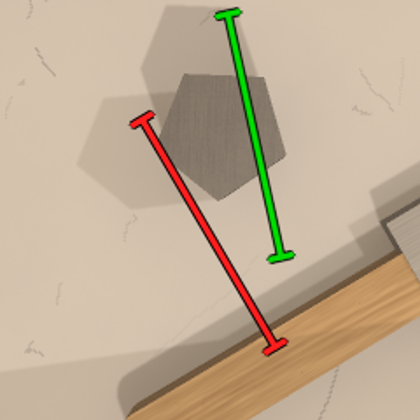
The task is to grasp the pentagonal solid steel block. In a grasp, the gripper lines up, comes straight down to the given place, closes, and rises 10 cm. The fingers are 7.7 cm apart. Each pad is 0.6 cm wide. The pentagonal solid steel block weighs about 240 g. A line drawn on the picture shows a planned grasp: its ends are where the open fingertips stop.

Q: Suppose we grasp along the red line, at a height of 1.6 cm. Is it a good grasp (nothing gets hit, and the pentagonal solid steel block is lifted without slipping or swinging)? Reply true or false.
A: false
